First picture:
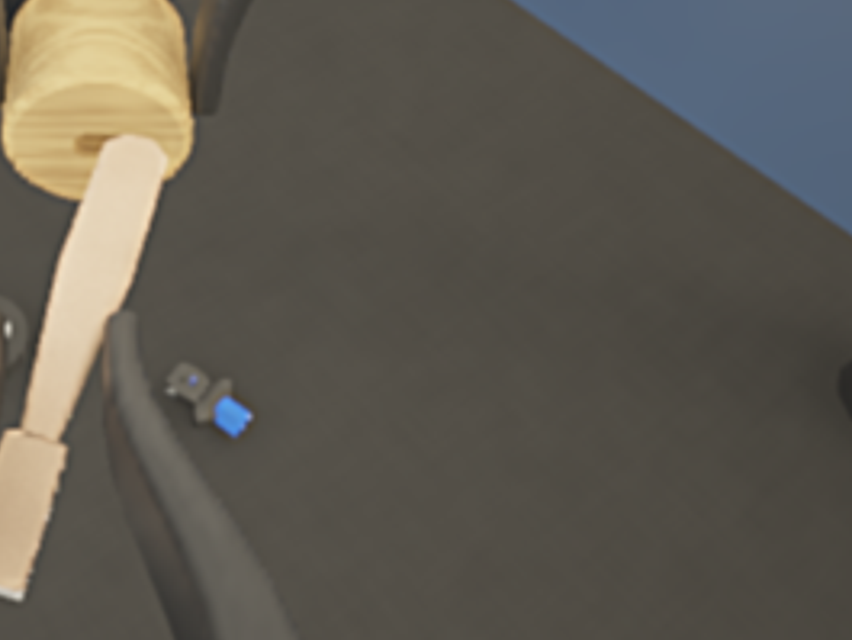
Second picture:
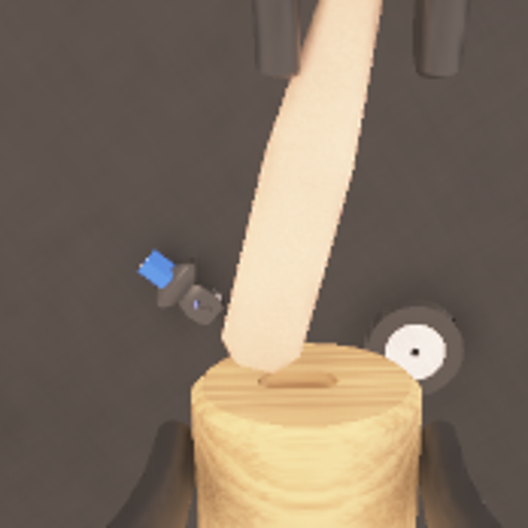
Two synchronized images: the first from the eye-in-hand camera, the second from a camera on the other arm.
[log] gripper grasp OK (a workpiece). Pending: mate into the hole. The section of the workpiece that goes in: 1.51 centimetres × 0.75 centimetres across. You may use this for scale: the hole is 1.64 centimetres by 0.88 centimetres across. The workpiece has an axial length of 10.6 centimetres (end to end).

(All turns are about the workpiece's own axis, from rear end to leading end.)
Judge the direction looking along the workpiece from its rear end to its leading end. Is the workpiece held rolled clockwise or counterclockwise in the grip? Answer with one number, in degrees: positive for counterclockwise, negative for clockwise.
-1
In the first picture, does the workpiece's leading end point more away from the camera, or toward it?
away
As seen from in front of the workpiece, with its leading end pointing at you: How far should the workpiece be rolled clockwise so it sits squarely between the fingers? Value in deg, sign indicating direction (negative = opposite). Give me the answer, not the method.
1
